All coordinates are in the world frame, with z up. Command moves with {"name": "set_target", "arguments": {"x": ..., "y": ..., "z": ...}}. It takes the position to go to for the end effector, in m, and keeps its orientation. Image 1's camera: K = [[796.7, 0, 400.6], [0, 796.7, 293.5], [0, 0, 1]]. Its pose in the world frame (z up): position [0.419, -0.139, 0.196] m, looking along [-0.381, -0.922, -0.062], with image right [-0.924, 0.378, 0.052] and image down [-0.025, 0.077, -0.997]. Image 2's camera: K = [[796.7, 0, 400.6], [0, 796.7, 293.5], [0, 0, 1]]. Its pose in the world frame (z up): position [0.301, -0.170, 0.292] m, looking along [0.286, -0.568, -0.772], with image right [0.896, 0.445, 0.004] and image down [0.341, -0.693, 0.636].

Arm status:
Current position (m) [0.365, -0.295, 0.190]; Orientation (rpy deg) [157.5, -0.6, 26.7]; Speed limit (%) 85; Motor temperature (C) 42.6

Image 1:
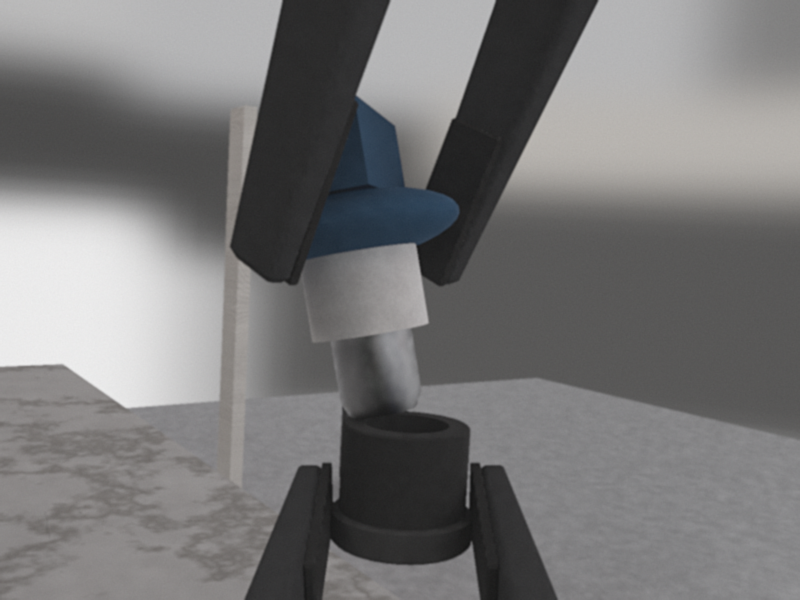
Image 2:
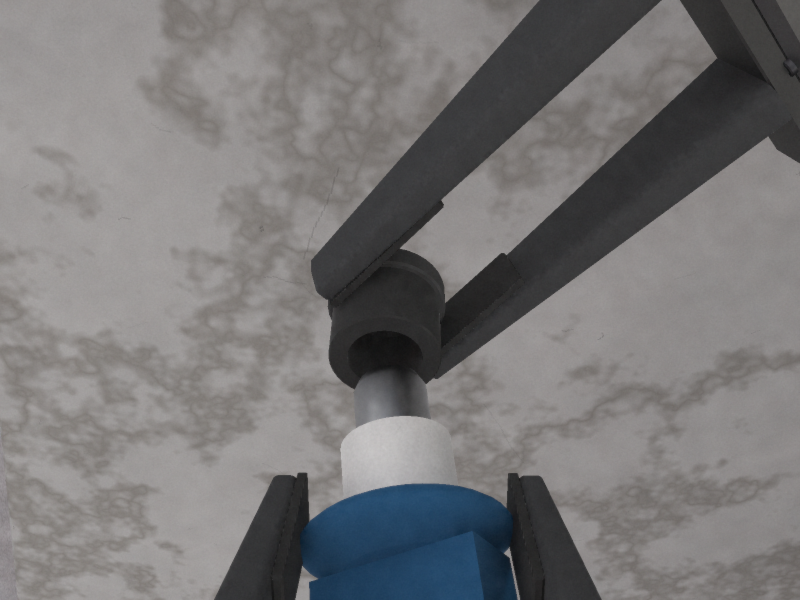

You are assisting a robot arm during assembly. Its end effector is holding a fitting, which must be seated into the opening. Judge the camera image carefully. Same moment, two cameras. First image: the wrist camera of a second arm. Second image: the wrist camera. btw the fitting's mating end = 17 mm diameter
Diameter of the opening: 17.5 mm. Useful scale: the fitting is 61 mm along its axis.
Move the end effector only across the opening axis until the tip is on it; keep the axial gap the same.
{"name": "set_target", "arguments": {"x": 0.362, "y": -0.290, "z": 0.190}}

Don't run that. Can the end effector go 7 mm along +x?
{"name": "set_target", "arguments": {"x": 0.372, "y": -0.295, "z": 0.190}}
